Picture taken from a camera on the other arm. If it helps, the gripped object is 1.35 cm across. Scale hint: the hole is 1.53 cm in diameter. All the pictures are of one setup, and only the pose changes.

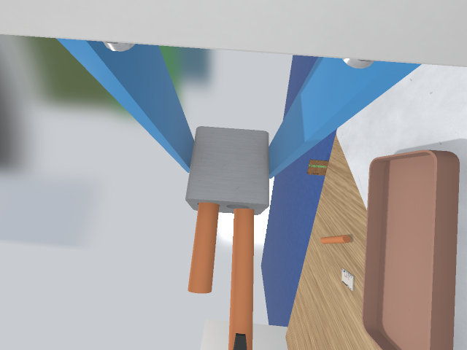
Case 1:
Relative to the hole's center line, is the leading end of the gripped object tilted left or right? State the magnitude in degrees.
left, 1°

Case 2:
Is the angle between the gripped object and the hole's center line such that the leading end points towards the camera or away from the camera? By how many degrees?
towards, 6°

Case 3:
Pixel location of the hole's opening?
(237, 207)

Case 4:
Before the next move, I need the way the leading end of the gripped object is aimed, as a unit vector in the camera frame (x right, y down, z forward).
[0.05, -0.96, 0.26]

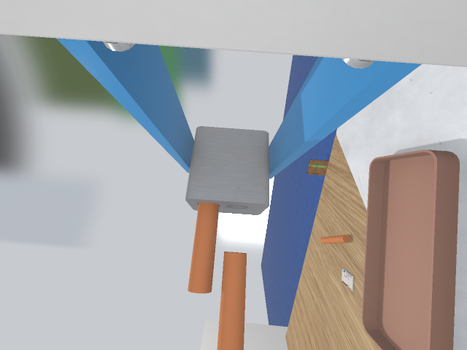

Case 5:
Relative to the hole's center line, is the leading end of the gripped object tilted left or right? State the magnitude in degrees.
0°

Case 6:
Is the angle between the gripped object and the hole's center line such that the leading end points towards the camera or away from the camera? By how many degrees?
0°

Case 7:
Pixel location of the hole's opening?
(237, 207)

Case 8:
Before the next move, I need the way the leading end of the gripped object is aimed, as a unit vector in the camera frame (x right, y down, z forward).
[0.07, -0.93, 0.36]

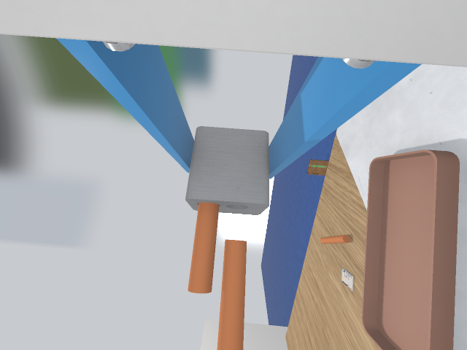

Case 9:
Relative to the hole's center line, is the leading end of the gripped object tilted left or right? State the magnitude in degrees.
0°

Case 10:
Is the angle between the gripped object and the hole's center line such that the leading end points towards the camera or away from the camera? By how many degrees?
0°

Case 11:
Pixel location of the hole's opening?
(237, 207)

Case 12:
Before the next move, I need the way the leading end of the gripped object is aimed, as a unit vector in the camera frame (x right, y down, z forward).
[0.07, -0.93, 0.36]
